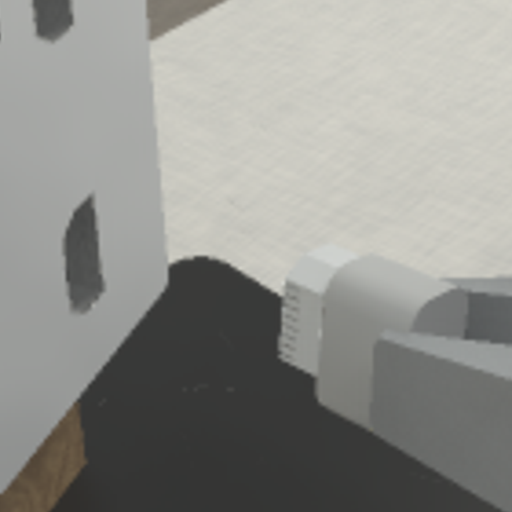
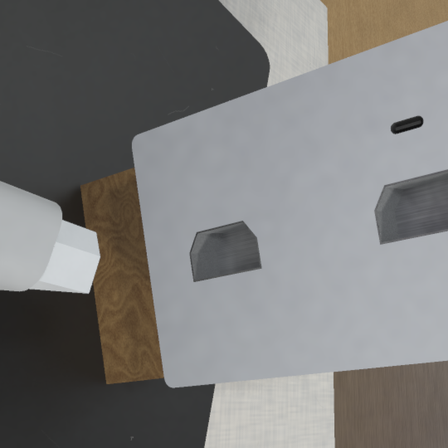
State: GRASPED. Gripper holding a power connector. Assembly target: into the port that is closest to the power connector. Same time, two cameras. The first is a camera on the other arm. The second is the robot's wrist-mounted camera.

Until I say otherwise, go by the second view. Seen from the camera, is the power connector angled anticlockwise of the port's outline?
No
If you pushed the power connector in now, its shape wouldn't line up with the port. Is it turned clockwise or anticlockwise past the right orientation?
It's turned clockwise past it.
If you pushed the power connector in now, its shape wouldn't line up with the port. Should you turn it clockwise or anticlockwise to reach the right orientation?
Turn it anticlockwise.
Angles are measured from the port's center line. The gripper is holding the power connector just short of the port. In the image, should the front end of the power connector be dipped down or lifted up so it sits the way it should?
up
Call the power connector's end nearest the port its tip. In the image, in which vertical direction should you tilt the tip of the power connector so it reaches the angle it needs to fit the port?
Up
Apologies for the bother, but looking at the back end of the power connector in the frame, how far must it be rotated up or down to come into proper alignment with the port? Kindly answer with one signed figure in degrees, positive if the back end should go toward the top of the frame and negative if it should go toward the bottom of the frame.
-20°
